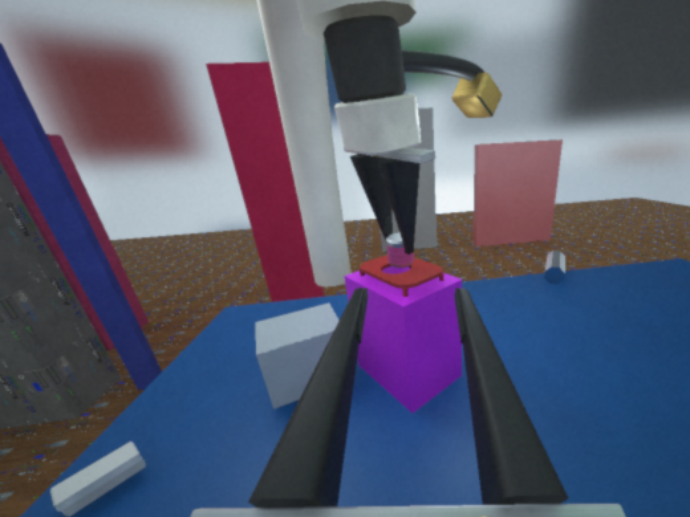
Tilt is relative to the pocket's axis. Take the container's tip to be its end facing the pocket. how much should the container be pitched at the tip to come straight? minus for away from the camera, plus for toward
+7°
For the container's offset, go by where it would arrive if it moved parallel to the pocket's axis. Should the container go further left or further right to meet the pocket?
left
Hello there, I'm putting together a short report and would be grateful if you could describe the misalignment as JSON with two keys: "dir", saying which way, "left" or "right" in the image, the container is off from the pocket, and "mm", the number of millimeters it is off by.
{"dir": "right", "mm": 5.7}
